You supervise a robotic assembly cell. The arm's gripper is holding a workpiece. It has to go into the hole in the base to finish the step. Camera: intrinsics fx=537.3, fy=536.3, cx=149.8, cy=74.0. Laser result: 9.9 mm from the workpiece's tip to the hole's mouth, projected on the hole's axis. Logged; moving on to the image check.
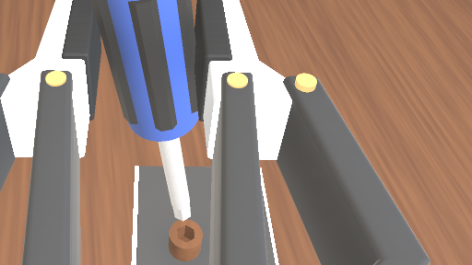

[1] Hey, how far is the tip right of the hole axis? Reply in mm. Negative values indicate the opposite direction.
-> -2.1
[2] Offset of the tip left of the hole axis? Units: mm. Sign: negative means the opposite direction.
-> 2.1
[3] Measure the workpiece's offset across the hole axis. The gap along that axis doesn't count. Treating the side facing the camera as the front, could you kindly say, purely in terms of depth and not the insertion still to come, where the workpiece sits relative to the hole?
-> Behind it
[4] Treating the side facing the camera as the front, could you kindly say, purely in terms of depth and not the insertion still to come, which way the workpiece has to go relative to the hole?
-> Toward the front
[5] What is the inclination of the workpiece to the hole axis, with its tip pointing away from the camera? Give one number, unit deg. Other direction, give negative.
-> 6
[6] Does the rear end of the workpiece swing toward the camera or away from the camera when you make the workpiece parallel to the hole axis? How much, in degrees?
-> Away, 6°
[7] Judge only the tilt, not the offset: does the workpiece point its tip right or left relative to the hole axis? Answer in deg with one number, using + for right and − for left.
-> 8
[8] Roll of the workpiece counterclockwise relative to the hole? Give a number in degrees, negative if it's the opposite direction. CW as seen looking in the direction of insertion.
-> 0
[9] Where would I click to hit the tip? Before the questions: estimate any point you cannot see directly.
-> (182, 213)
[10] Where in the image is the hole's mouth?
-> (185, 233)
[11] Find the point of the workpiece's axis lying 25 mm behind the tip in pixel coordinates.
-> (176, 182)
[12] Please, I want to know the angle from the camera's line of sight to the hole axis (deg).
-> 32°
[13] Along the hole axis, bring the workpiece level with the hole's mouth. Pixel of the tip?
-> (181, 226)
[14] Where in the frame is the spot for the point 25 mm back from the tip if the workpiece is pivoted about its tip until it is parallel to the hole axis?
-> (186, 177)
